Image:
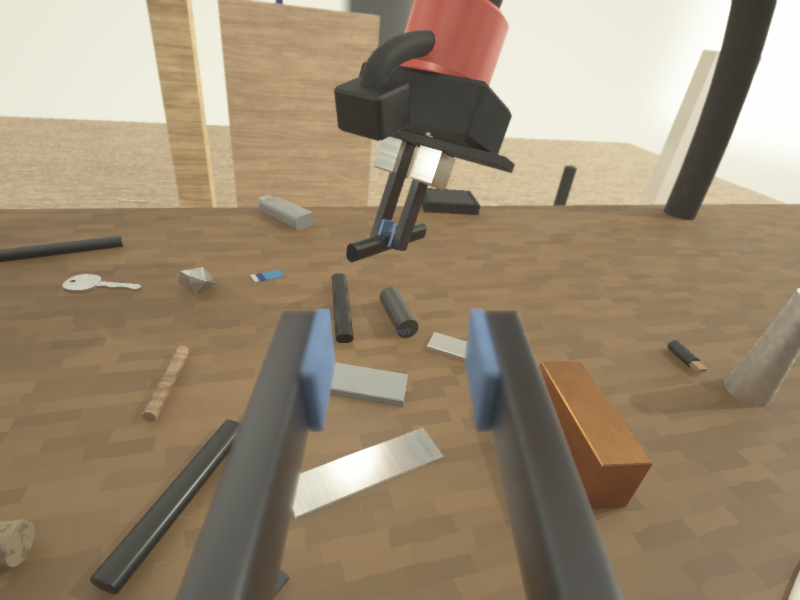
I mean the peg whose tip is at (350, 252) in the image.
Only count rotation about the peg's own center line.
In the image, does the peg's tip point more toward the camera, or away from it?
Toward
